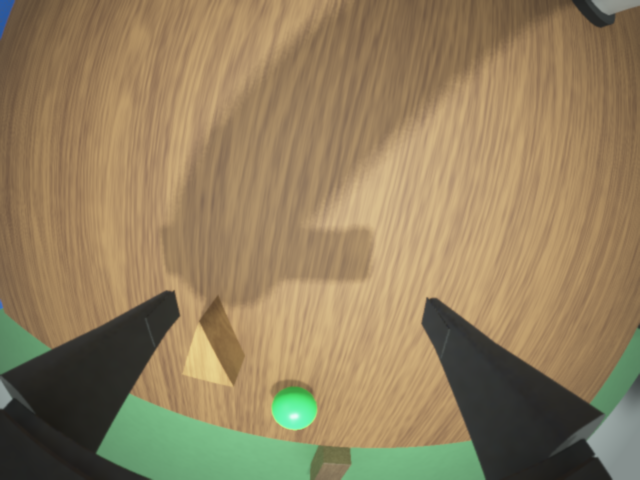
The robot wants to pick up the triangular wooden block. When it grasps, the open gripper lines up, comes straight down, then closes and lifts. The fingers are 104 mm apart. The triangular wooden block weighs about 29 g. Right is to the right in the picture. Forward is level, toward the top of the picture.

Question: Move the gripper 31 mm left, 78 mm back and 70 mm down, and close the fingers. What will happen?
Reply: A finger hits the triangular wooden block on the way in.

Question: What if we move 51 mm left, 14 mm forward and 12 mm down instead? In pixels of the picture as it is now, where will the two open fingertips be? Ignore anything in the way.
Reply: [106, 259] and [299, 269]

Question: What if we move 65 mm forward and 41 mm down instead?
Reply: [201, 149] and [406, 148]

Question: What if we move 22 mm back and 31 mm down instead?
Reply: [211, 311] and [398, 316]

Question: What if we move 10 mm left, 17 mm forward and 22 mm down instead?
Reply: [176, 250] and [393, 255]
